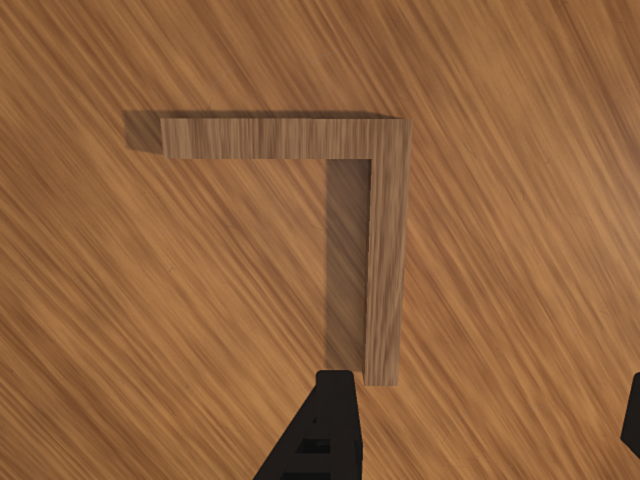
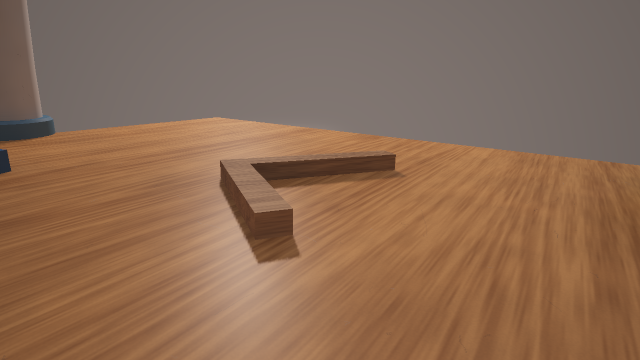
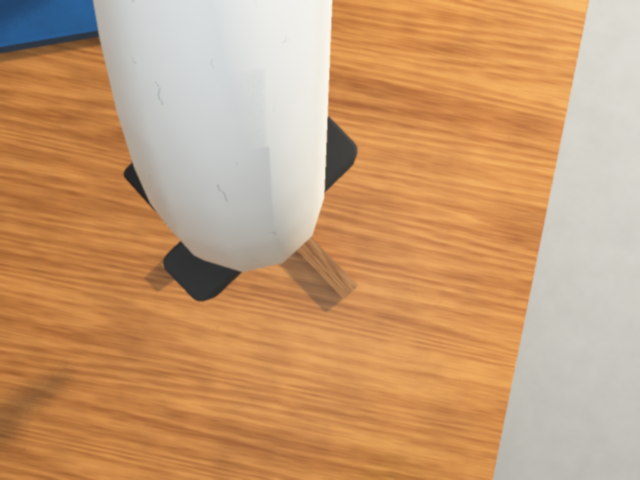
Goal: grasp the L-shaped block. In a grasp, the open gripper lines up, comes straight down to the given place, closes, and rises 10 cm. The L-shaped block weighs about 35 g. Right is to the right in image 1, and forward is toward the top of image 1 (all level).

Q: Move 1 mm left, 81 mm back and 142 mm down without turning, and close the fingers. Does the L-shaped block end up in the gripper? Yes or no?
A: Yes

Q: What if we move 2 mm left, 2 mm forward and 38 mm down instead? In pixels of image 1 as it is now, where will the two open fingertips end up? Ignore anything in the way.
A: [335, 310] and [523, 311]
